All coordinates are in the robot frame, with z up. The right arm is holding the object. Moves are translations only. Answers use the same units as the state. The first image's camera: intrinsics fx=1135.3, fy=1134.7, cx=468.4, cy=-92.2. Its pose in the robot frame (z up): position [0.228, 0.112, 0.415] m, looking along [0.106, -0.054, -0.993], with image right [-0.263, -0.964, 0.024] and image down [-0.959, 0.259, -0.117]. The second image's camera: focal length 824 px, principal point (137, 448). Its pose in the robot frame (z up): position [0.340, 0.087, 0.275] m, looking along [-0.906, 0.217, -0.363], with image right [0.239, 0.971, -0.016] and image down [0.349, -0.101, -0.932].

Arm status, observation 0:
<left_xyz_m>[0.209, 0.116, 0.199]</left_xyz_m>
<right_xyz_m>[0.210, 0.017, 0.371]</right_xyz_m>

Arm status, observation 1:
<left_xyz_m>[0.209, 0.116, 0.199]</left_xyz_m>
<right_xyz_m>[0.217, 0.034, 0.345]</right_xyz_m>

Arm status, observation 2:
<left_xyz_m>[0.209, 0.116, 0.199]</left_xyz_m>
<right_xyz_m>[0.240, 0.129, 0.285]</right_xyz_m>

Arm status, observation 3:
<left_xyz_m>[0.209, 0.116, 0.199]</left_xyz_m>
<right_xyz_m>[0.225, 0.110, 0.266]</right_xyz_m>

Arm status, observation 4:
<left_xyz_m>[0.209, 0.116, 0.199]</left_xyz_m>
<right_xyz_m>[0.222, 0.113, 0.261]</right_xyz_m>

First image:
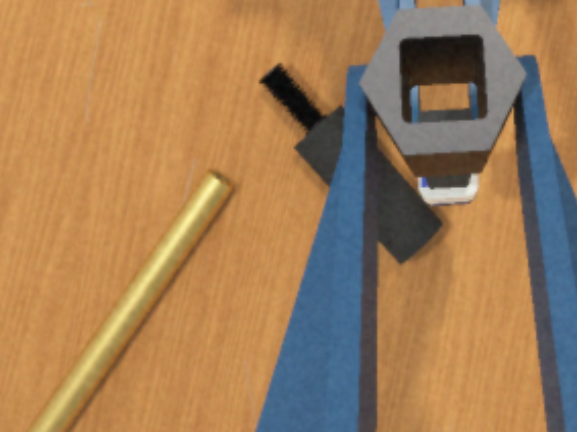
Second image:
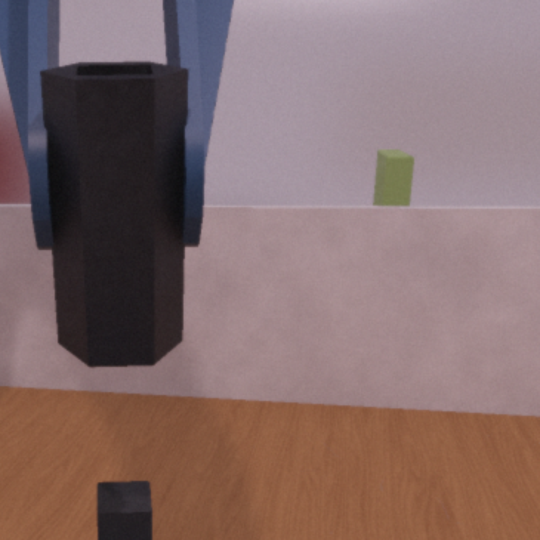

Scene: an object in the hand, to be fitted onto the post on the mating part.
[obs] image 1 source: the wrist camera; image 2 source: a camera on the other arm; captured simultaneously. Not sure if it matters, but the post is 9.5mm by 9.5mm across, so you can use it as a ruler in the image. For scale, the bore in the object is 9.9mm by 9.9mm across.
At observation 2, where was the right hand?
[0.240, 0.129, 0.285]

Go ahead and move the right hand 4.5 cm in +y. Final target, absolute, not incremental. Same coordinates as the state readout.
[0.222, 0.158, 0.261]

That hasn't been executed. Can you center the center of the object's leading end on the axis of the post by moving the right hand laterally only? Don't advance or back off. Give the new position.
[0.222, 0.113, 0.261]
